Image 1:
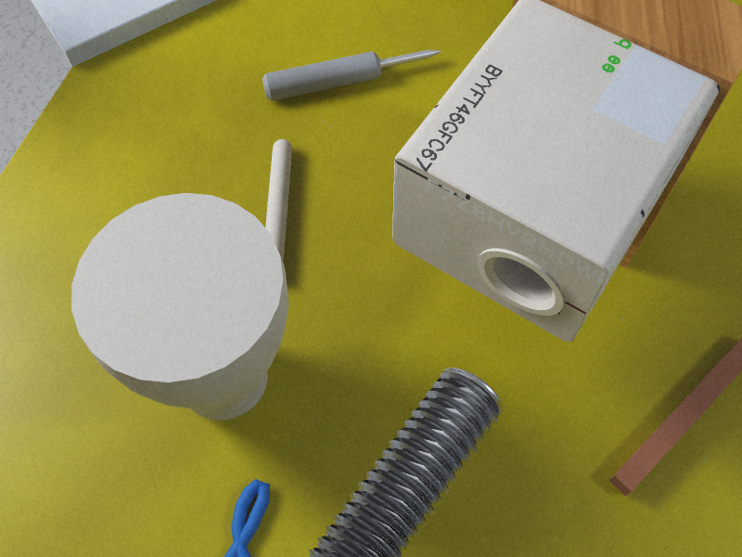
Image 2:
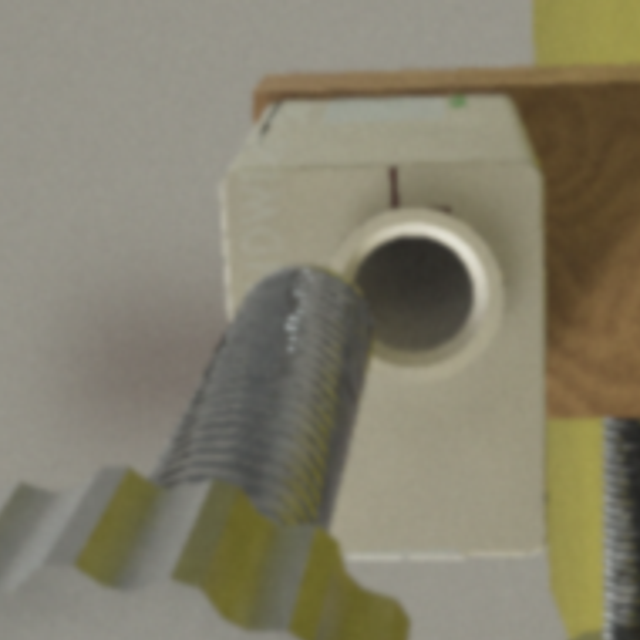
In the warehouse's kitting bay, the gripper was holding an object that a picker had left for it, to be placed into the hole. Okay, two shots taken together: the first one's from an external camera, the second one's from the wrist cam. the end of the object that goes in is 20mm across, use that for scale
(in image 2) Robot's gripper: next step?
Swing the object's rear end 3° right and 3° up in the image, pivoting on its leading end. Move the object 14.7 mm right and 6.7 mm down in the image. Then push it straight in.
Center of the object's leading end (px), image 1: (473, 390)
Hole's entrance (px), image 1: (519, 284)
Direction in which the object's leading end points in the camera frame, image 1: [0.59, -0.69, 0.41]
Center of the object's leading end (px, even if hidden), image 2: (306, 329)
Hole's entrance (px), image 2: (413, 296)
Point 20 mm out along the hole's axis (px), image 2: (412, 330)
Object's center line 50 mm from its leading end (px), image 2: (249, 476)
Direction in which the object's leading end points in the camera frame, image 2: [0.06, -0.29, 0.96]
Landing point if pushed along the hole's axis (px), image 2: (323, 257)
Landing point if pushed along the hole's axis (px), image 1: (548, 274)

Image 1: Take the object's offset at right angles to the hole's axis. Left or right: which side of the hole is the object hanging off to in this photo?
right

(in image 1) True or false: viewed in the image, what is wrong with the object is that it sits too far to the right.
True
